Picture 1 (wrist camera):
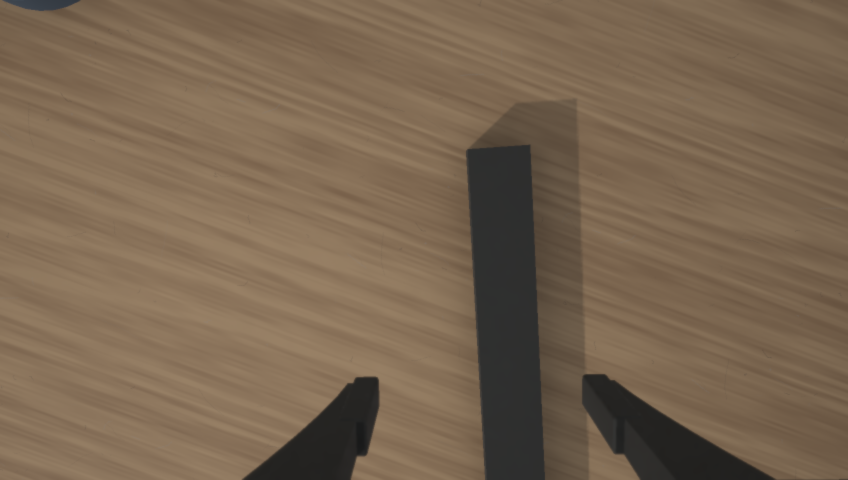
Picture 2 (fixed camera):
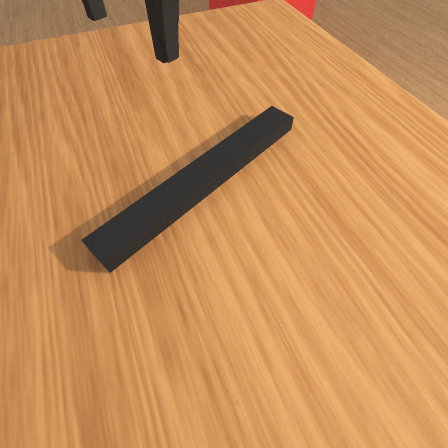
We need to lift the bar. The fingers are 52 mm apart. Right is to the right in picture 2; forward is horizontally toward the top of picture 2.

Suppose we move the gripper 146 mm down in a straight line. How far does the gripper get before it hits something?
All the way
